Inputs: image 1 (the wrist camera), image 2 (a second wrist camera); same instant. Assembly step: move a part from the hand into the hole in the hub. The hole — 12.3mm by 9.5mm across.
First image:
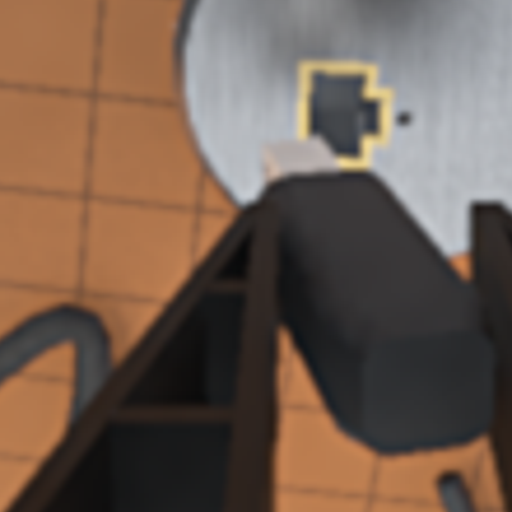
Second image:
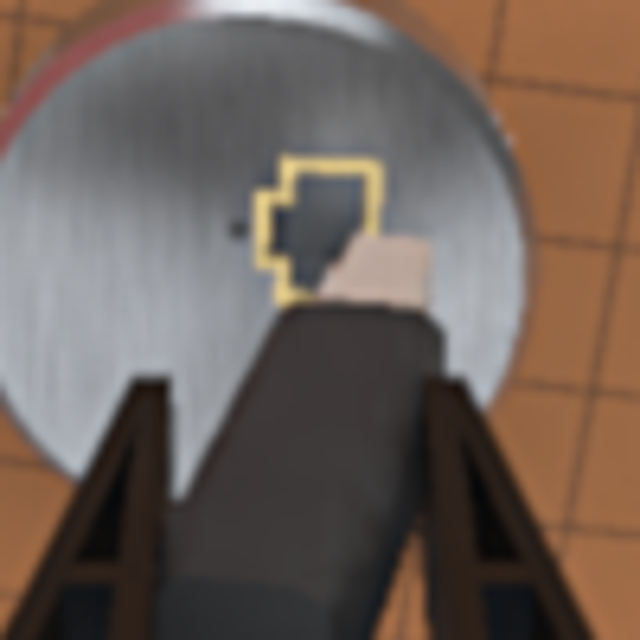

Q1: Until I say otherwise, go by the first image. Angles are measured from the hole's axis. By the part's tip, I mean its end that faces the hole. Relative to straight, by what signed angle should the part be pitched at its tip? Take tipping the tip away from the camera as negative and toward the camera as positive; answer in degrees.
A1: +8°
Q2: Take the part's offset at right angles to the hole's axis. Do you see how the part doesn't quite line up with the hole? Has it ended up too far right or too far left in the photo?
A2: It's ended up too far left.
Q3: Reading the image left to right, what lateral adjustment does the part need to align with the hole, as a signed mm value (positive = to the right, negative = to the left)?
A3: +5.3 mm
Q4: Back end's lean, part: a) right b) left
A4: a
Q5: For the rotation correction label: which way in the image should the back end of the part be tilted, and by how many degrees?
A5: Left, 13°
